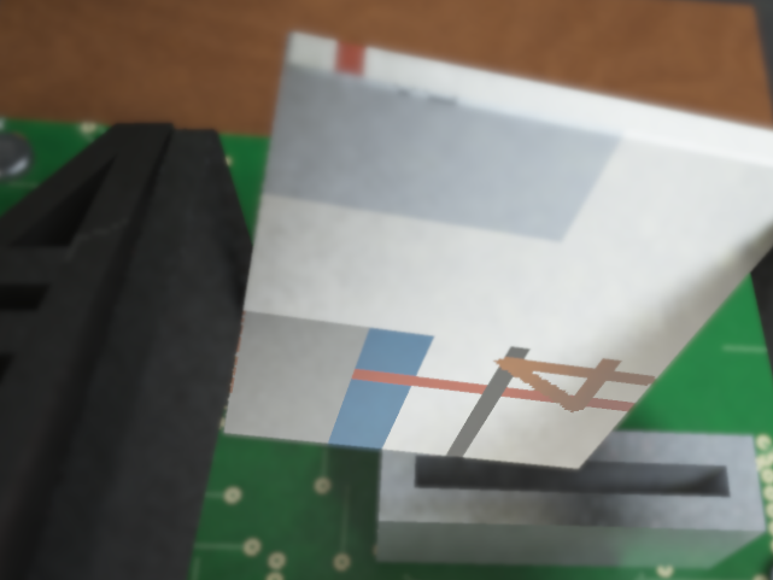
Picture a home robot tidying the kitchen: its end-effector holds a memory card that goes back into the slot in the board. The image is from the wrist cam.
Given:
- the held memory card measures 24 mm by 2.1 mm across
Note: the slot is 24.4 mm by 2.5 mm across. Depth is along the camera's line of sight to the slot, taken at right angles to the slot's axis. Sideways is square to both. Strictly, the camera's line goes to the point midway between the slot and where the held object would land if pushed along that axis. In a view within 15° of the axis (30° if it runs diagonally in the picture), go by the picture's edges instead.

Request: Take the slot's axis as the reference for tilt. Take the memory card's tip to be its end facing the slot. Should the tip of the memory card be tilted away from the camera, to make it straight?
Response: Yes
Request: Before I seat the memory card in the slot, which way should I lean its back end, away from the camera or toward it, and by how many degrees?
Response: Toward the camera, by 10 degrees.
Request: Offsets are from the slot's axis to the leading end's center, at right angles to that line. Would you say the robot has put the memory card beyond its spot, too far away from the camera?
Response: No
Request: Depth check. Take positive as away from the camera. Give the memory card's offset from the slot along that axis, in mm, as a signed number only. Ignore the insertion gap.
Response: -5.0
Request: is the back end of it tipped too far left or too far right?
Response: right
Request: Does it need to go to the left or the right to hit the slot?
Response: right
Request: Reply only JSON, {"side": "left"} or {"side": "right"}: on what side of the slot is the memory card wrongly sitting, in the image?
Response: {"side": "left"}
